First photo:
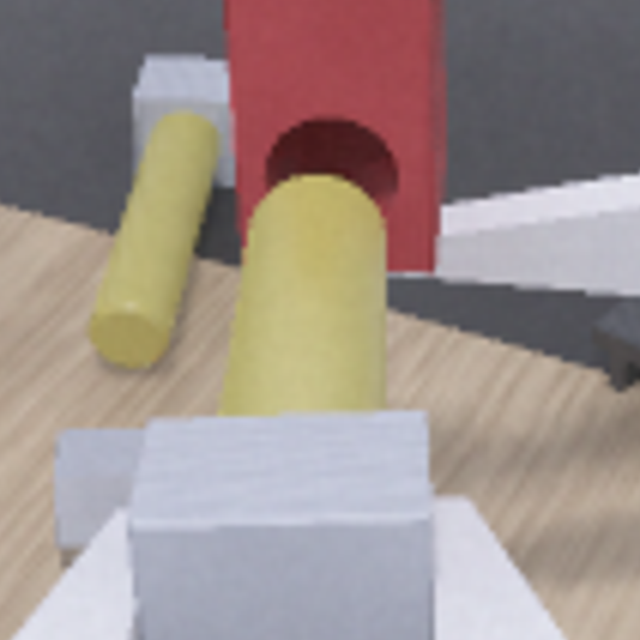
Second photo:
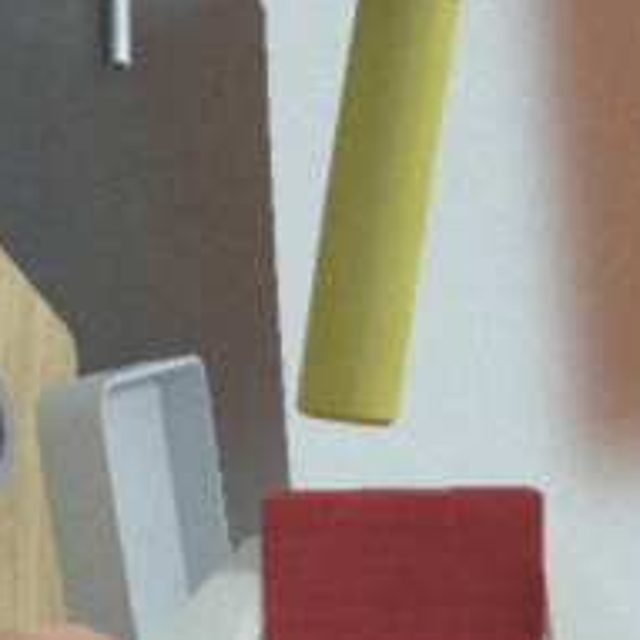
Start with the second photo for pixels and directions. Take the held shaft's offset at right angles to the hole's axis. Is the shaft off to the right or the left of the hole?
It's off to the left.
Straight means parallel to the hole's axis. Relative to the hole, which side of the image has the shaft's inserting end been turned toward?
Left
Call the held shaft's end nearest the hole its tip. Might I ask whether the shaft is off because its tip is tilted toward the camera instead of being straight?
No
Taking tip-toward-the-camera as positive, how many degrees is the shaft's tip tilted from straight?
-5 degrees
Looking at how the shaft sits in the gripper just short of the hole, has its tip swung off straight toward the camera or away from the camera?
Its tip has swung 5° away from the camera.
